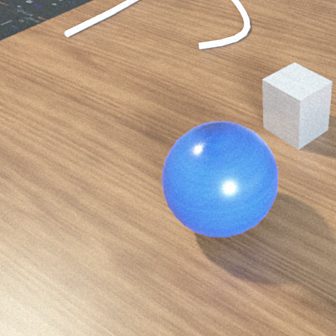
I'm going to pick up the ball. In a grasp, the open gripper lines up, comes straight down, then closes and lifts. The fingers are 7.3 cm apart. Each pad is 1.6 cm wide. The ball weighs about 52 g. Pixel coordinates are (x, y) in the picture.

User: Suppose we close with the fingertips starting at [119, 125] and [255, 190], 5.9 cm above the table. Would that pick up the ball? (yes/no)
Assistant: no
